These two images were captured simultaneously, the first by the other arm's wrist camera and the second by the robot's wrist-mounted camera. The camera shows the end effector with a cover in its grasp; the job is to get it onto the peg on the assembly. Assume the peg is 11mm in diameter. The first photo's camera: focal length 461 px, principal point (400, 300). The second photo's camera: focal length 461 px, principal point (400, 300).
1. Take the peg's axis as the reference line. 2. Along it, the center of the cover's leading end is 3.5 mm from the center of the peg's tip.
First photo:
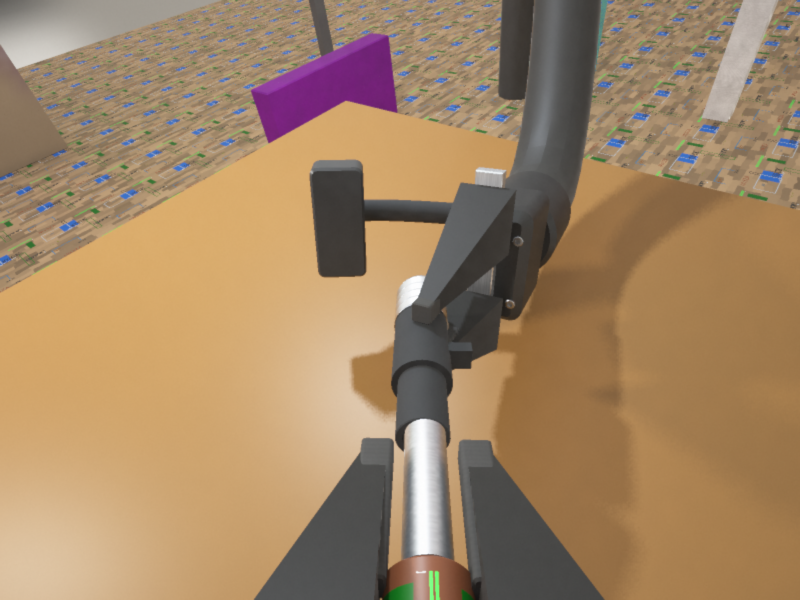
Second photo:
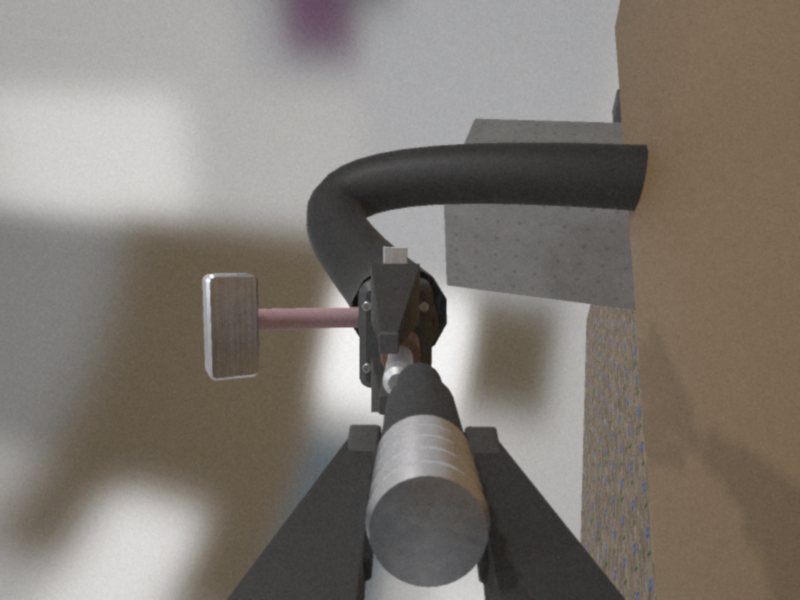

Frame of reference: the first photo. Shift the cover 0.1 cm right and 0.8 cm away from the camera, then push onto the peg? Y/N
No. That move goes the wrong way. Move the cover 0.1 cm right and 0.8 cm towards the camera. Then slide it straight on.
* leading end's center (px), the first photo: (422, 439)
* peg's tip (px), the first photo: (425, 428)
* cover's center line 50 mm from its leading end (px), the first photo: (421, 339)
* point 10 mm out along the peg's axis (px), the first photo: (424, 403)
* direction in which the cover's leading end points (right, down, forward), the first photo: [-0.03, 0.50, -0.86]
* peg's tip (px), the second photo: (397, 383)
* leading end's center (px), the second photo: (419, 384)
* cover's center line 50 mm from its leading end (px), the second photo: (423, 445)
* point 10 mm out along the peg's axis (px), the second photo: (396, 391)
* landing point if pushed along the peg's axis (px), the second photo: (419, 382)
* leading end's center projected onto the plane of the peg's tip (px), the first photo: (422, 448)
